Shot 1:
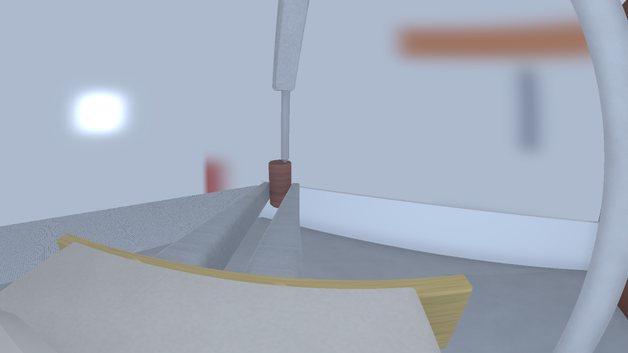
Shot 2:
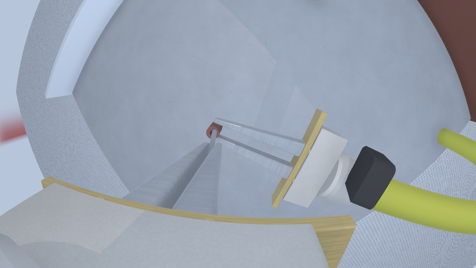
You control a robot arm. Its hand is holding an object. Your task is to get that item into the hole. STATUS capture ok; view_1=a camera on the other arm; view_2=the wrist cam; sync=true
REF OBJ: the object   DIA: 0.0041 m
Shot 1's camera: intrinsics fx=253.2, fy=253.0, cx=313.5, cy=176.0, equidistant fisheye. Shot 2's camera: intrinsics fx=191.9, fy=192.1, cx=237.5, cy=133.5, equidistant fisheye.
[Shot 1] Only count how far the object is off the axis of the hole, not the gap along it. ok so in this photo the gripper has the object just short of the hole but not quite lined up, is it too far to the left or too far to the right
too far to the right
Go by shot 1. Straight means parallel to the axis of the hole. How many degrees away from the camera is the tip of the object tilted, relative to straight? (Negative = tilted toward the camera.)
7°
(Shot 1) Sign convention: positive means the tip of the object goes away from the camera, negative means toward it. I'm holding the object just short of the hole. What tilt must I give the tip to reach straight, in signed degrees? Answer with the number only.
-7
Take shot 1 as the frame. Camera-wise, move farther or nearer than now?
Farther
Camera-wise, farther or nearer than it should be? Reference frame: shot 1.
Nearer
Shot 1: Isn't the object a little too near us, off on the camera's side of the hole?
Yes
